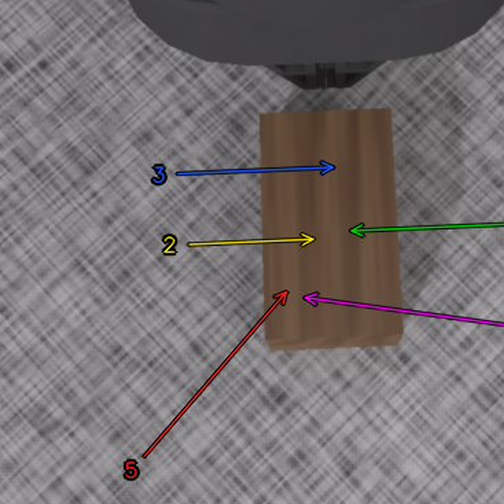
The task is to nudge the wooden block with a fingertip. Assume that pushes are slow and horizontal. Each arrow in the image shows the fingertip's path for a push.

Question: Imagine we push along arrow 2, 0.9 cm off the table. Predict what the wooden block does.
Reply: It slides along with almost no turn.
